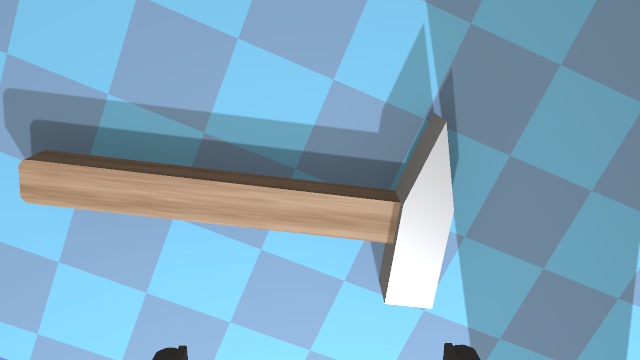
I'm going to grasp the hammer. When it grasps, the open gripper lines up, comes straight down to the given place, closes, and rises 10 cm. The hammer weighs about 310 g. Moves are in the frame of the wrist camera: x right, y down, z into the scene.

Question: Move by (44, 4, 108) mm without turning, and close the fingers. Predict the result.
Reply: The fingers miss it, and close on air.
